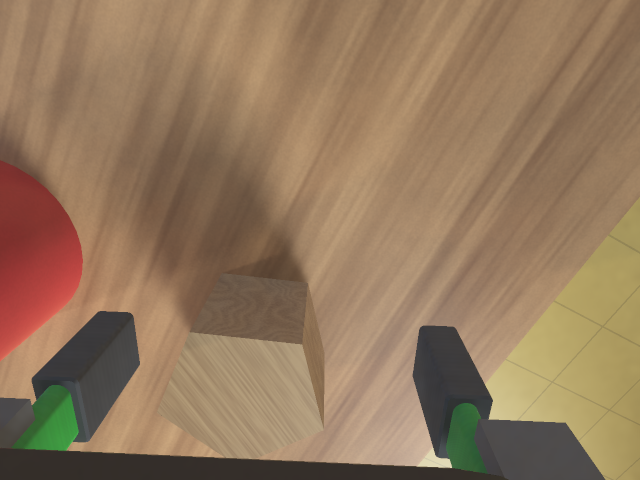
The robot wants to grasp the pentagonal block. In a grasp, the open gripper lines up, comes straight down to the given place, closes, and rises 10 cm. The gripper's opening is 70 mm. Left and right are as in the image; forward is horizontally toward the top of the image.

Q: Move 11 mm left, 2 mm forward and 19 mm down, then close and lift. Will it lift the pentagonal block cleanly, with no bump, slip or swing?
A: Yes

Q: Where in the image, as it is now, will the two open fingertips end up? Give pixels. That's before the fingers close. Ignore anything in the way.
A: (126, 293) and (364, 304)

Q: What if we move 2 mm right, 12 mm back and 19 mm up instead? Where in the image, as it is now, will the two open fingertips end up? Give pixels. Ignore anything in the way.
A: (118, 437) and (438, 451)

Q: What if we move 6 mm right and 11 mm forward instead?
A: (156, 303) and (444, 315)
